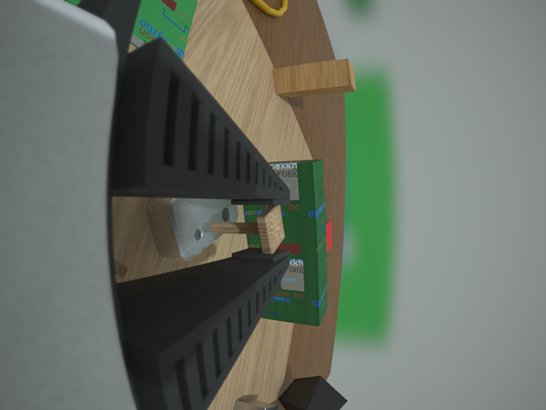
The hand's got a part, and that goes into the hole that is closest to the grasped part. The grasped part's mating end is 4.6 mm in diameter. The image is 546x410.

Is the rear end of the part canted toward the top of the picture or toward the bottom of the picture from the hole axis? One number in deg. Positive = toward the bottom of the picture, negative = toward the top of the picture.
-2

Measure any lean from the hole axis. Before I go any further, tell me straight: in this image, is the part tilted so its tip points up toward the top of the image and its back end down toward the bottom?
No

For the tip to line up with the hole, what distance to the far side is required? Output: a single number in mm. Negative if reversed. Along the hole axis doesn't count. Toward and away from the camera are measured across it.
-1

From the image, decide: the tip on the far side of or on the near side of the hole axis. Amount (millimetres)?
far side, 1 mm
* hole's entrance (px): (198, 234)
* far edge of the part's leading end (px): (216, 228)
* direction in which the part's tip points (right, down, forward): [-0.93, 0.03, 0.37]
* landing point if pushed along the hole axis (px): (200, 227)
